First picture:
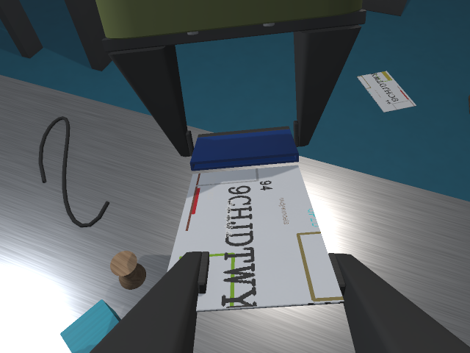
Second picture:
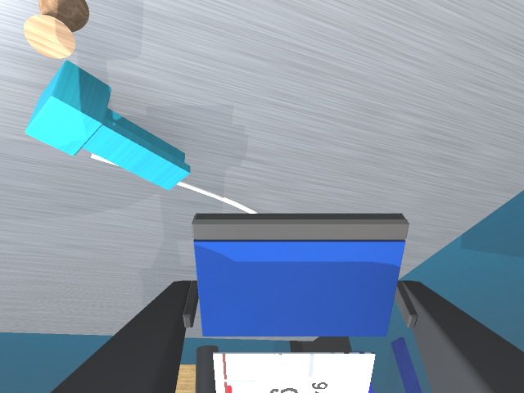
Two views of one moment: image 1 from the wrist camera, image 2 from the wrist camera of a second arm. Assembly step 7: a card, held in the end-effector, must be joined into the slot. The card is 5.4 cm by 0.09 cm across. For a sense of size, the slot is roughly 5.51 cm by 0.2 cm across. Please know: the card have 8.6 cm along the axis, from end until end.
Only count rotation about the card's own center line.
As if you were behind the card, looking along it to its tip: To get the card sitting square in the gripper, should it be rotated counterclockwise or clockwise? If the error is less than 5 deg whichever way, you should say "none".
clockwise

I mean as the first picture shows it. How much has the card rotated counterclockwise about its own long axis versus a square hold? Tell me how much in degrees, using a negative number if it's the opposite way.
6

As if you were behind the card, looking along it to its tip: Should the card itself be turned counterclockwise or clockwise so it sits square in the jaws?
clockwise

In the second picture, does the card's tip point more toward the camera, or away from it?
toward
